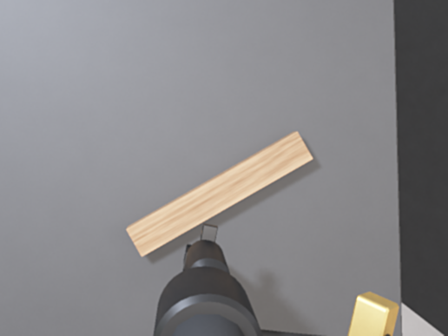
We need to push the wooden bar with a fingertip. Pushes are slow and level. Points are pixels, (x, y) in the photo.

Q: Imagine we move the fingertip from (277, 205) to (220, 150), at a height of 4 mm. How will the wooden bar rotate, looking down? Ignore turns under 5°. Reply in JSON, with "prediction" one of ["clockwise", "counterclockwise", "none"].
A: {"prediction": "counterclockwise"}
